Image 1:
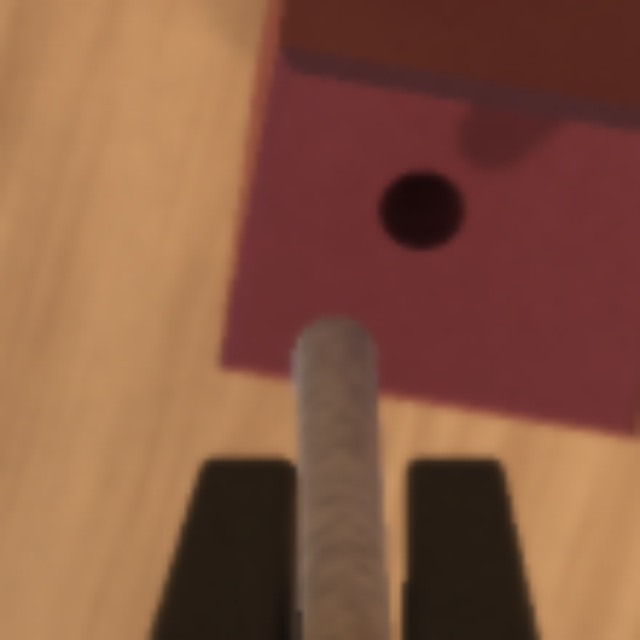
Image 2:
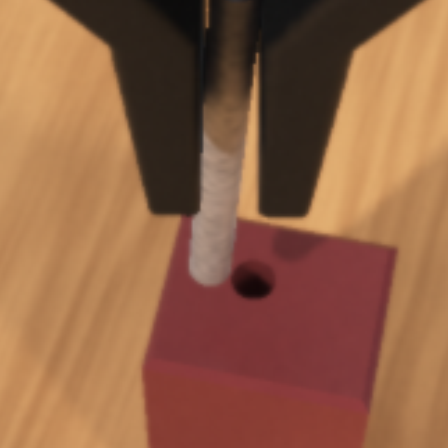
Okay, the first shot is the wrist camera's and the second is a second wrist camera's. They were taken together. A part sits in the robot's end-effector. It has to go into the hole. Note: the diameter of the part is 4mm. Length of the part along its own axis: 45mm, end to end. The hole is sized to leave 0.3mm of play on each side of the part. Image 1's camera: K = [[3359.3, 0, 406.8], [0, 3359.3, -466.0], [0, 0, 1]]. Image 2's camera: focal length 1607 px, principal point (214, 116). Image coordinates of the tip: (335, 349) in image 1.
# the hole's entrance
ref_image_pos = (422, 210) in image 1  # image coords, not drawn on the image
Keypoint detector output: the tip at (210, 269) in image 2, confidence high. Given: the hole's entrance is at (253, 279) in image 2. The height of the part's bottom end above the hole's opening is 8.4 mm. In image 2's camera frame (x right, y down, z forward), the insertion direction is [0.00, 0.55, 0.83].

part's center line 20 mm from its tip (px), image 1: (342, 571)
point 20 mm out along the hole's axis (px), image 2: (258, 177)
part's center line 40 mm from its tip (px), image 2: (234, 17)
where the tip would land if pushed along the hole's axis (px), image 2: (210, 308)
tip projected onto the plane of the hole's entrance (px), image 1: (339, 269)
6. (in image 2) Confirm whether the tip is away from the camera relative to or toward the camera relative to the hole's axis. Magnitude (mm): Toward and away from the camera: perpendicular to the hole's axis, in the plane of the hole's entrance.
toward, 3 mm
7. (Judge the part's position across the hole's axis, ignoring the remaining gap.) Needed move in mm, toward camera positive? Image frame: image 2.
-3 mm
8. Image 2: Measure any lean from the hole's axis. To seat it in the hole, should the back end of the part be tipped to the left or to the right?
left
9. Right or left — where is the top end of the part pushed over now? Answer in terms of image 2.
It is pushed over to the right.
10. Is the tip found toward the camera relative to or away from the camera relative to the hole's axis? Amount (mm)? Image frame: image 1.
away, 4 mm
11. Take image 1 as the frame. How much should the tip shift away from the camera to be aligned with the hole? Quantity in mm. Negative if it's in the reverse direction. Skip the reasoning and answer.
-4
